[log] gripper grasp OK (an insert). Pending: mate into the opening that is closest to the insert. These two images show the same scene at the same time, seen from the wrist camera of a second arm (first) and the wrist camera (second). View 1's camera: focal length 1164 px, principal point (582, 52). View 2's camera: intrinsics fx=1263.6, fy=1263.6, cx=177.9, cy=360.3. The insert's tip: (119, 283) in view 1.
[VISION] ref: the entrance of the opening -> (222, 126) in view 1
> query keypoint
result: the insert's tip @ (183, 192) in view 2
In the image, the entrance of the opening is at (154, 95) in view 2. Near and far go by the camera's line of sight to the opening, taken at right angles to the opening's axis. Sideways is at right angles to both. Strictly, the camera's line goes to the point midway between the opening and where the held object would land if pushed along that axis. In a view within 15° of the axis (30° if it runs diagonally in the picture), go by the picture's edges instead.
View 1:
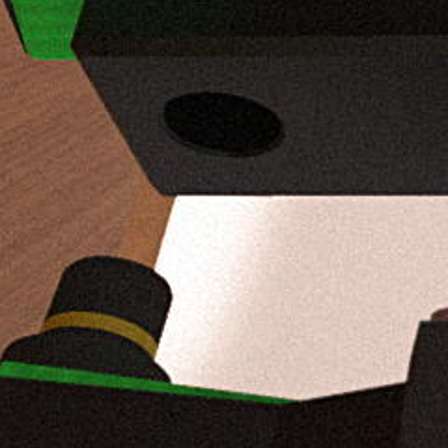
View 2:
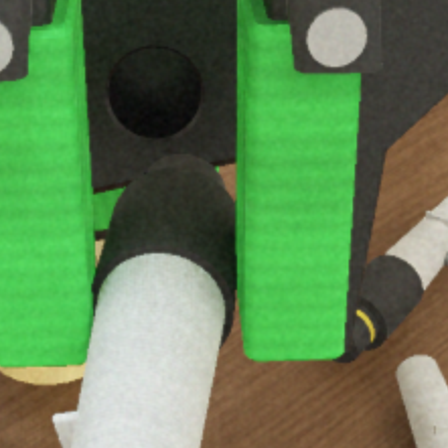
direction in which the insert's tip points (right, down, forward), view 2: [0.09, -0.54, 0.83]
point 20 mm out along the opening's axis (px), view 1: (182, 325)
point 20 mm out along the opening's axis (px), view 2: (154, 152)
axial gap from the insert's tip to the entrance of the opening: 15.4 mm
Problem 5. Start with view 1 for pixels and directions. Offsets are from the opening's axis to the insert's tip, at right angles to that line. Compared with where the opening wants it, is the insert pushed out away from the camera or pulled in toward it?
Pushed out
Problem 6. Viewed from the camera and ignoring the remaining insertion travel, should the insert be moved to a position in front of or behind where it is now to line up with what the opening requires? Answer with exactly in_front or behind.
in_front
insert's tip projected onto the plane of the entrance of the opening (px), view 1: (155, 135)
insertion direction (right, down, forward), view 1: [-0.01, -0.81, 0.58]
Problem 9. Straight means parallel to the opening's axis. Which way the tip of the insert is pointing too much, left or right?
It points too much to the right.
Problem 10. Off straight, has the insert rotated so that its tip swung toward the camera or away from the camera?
Away from the camera
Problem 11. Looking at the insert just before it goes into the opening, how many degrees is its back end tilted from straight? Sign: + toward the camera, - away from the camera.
+5.1°
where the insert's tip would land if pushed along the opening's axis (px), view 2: (180, 145)
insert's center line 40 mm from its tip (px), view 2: (144, 400)
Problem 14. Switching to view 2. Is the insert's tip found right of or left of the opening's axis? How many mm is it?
right, 3.0 mm
